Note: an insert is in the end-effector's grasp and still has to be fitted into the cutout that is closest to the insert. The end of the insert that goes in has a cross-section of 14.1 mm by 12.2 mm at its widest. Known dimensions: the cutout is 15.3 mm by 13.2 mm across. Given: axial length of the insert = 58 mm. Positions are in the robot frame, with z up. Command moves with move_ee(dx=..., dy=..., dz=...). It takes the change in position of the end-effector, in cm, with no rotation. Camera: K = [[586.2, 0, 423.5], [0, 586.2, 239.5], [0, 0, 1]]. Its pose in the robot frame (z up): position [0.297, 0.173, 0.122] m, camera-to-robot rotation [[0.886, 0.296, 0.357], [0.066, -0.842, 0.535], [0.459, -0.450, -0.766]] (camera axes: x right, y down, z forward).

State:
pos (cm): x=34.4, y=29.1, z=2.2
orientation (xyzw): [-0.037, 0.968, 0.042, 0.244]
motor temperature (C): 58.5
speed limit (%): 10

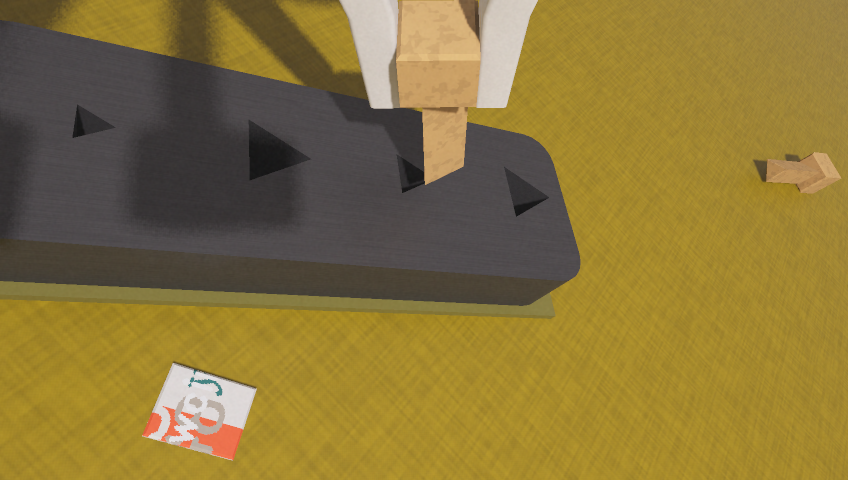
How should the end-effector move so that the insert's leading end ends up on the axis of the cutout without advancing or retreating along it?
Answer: move_ee(dx=-0.5, dy=0.1, dz=0.0)

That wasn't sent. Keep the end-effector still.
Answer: move_ee(dx=0.0, dy=0.0, dz=0.0)
